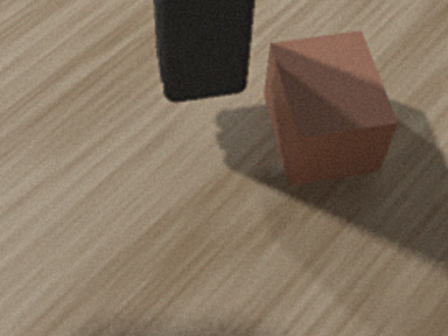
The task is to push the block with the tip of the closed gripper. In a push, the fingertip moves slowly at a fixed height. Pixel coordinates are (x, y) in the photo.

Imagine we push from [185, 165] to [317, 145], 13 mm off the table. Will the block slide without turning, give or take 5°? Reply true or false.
false
